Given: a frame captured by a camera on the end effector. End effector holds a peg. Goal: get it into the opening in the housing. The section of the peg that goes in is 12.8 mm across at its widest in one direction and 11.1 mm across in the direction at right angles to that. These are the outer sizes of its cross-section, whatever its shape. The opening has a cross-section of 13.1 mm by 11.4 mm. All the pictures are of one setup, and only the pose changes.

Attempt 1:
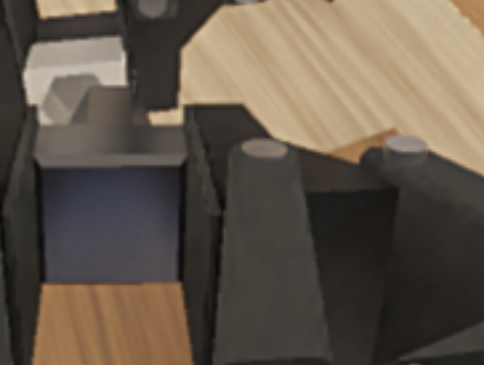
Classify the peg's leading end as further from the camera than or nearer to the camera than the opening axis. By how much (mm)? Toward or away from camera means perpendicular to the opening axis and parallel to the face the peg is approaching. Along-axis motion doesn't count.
Nearer, 1.2 mm
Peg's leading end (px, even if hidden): (110, 116)
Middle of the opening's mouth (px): (78, 104)

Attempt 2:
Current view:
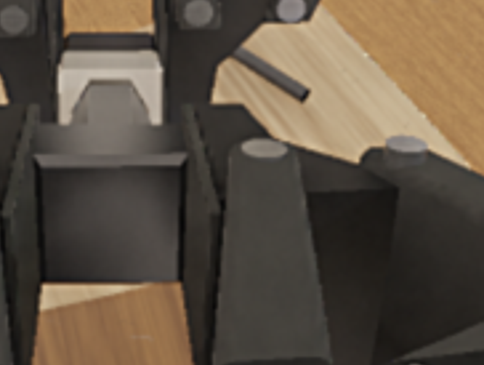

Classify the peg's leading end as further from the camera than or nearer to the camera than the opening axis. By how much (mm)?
0.0 mm
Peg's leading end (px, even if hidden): (110, 116)
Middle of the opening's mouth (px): (110, 112)

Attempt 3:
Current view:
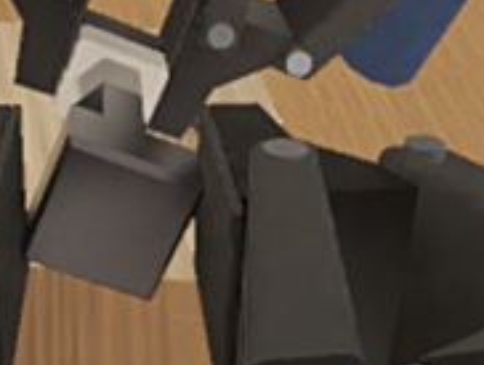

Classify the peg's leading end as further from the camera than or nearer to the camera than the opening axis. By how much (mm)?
0.0 mm
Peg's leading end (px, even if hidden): (110, 116)
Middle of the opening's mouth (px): (109, 92)

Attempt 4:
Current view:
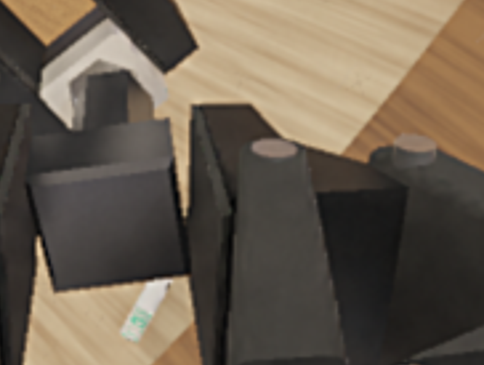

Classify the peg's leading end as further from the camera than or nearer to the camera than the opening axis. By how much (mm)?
Nearer, 0.9 mm
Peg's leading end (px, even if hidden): (113, 101)
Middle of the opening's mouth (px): (104, 95)

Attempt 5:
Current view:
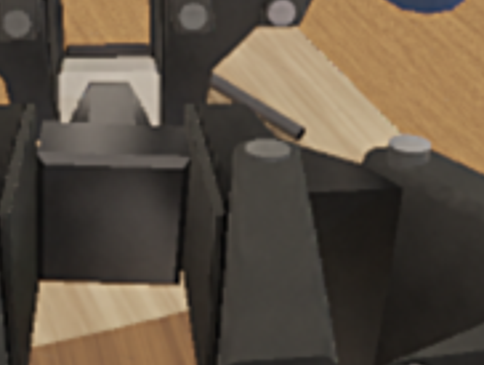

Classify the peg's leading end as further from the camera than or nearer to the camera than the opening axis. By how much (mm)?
Nearer, 1.6 mm
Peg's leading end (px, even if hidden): (110, 116)
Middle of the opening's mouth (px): (109, 113)

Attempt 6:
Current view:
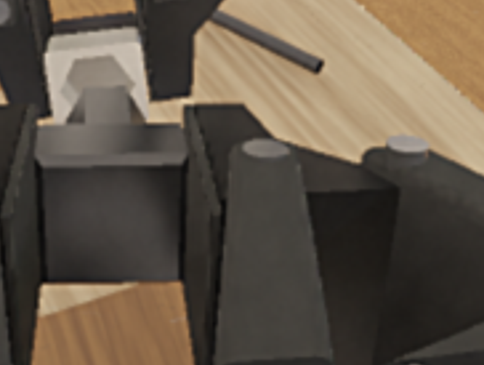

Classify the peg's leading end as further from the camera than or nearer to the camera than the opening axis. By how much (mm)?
Further, 1.3 mm
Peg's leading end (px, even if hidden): (105, 117)
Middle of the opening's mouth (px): (97, 88)

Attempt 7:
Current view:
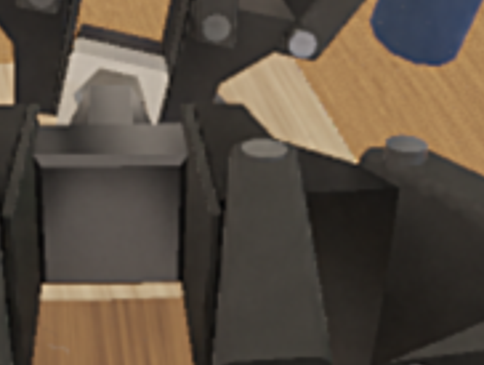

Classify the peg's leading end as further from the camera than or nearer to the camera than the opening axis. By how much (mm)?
Further, 0.1 mm
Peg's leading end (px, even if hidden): (110, 116)
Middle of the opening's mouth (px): (111, 103)

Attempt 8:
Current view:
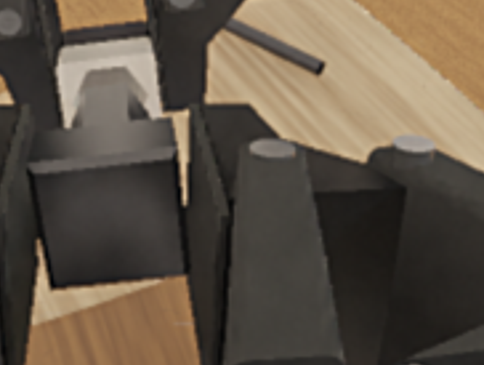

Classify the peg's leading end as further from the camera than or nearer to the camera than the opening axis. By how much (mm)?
Nearer, 0.1 mm
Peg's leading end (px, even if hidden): (110, 116)
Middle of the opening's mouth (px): (110, 99)
